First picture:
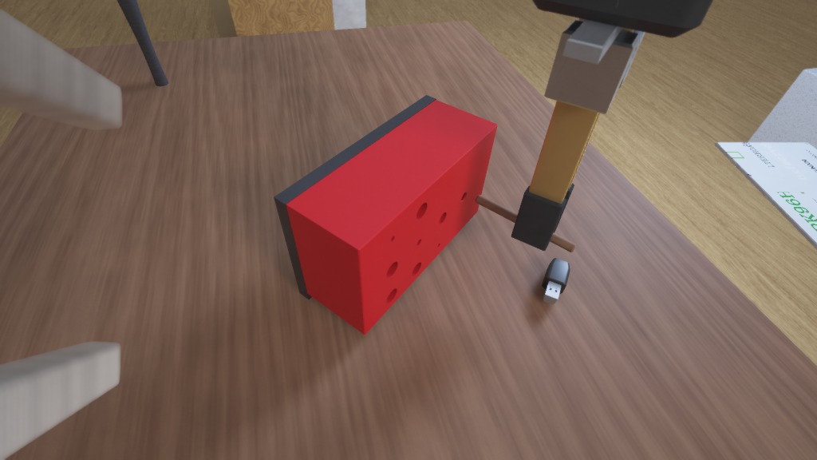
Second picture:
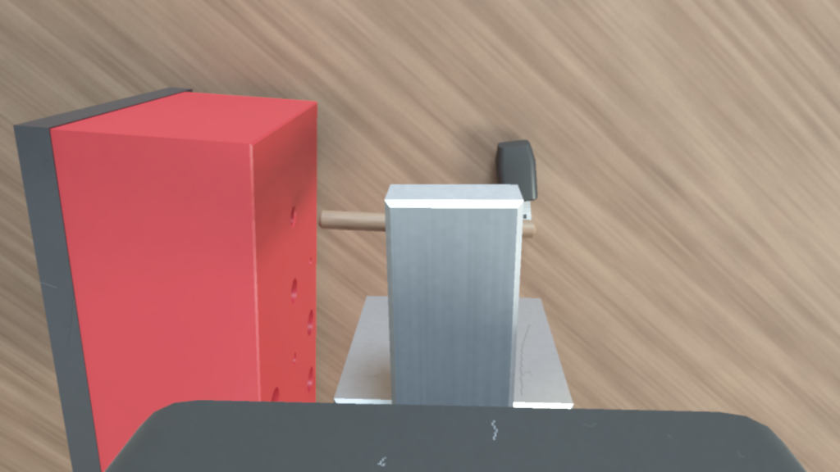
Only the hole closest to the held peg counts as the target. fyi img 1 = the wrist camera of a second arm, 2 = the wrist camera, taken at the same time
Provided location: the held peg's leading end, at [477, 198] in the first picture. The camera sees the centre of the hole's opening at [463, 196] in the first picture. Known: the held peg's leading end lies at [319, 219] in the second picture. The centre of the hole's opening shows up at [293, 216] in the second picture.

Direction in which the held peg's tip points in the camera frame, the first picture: [-0.81, -0.48, 0.34]
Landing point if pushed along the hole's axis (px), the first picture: [465, 192]
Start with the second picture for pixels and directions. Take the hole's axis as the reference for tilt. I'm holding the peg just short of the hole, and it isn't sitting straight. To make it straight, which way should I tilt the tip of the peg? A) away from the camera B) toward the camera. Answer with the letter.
A
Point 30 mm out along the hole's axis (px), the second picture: [390, 224]
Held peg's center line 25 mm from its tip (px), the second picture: [402, 223]
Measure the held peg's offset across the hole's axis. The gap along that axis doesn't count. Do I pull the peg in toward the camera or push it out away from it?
Push it out away from the camera, 3.3 mm.
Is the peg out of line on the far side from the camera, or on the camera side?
On the camera side, 3.3 mm.
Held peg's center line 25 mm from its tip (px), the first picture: [512, 216]
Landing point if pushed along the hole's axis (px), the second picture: [290, 217]
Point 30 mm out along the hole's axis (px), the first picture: [505, 217]
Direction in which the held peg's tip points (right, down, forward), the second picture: [-1.00, -0.05, -0.03]
